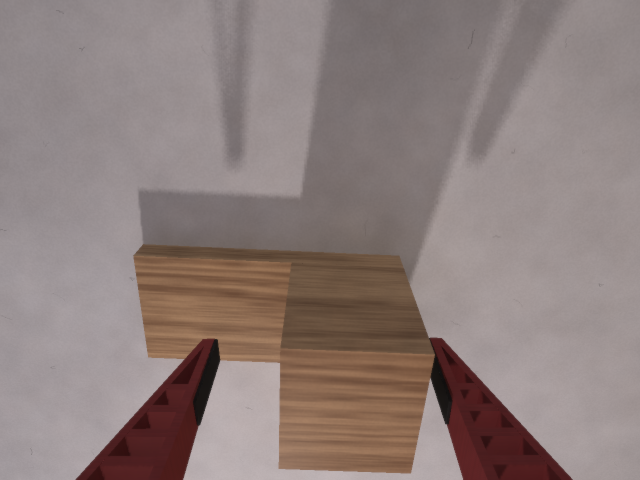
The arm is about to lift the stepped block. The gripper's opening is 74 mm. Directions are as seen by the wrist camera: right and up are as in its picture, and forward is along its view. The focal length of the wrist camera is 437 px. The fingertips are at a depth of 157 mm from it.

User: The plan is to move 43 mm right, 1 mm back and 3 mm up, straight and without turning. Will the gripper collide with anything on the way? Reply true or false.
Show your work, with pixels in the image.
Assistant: Path of the gripper's tip: [322, 349] to [444, 341]
Height above the table: 29 mm to 29 mm
After 25 mm, a finger hits the stepped block at [287, 356].
Answer: true
